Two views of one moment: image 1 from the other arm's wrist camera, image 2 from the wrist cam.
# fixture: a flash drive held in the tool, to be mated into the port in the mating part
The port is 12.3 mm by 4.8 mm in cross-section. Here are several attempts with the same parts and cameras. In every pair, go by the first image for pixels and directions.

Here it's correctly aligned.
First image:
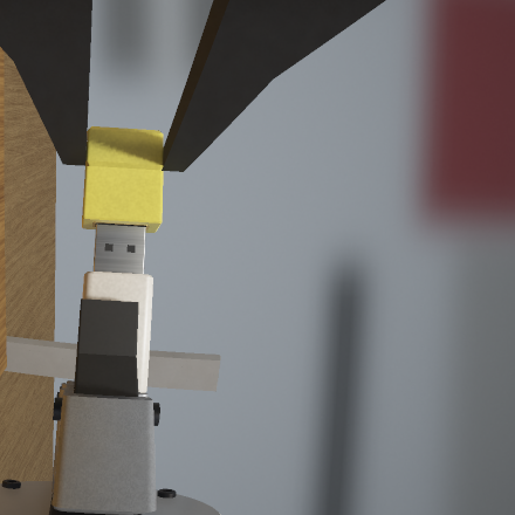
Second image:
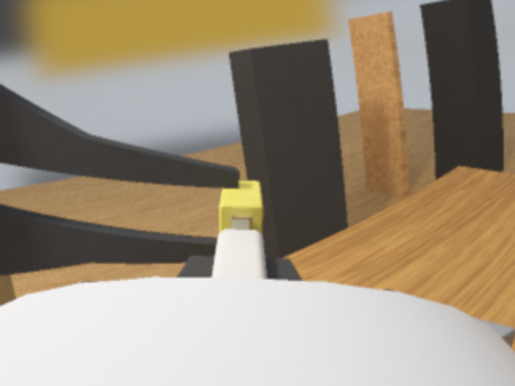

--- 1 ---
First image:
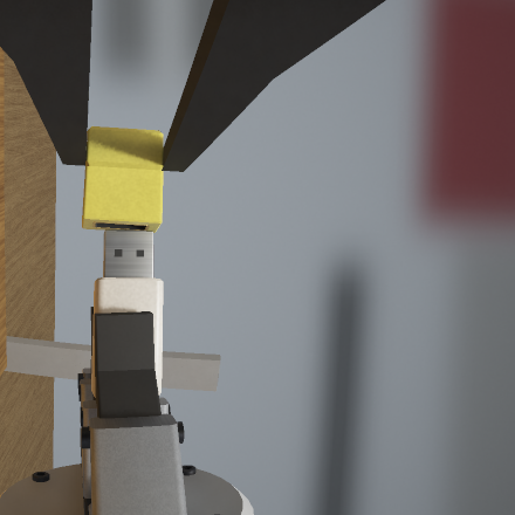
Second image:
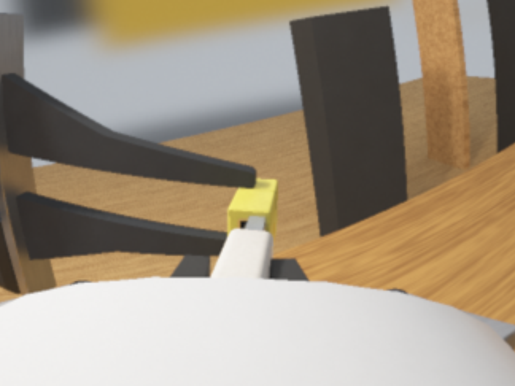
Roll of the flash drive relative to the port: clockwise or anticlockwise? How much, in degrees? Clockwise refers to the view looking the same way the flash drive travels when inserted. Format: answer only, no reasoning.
1° clockwise
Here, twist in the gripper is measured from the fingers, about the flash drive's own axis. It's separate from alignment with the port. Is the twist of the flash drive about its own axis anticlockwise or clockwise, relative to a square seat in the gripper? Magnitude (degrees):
0°
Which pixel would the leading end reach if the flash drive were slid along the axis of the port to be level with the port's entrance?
(128, 228)

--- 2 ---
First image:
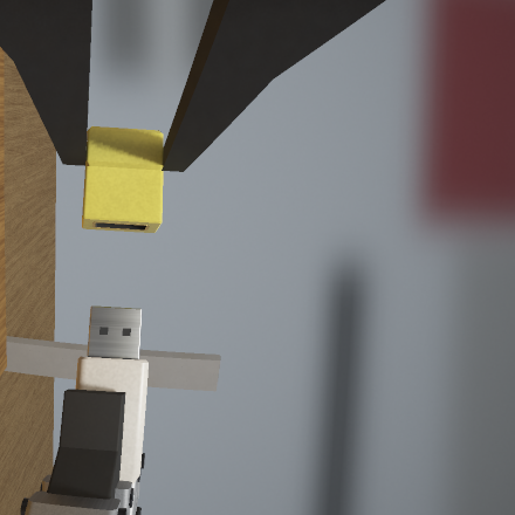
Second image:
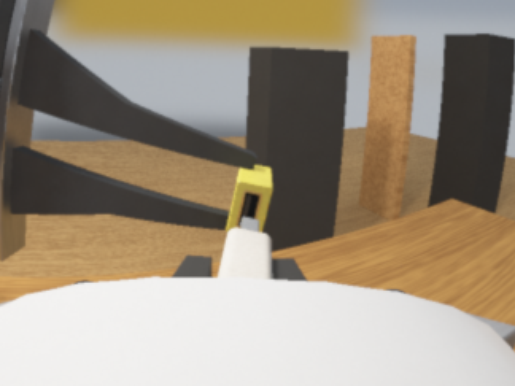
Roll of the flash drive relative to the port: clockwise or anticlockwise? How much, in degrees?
0°
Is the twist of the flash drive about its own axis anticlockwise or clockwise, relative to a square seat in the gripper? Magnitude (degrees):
10° clockwise
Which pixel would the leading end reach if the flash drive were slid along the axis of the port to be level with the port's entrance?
(120, 226)

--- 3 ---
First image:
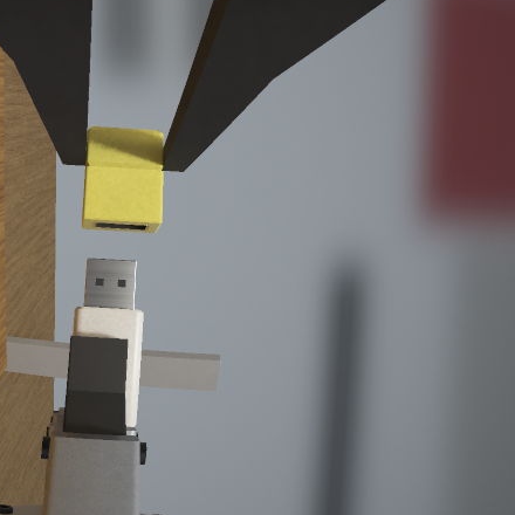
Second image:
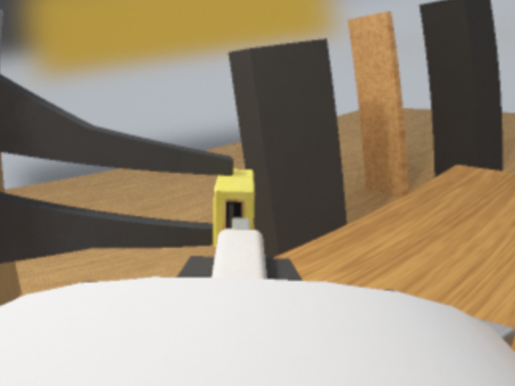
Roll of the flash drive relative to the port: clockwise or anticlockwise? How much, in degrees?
0°
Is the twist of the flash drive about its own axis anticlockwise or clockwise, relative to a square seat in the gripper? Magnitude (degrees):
0°
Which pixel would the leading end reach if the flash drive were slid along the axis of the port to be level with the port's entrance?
(113, 227)
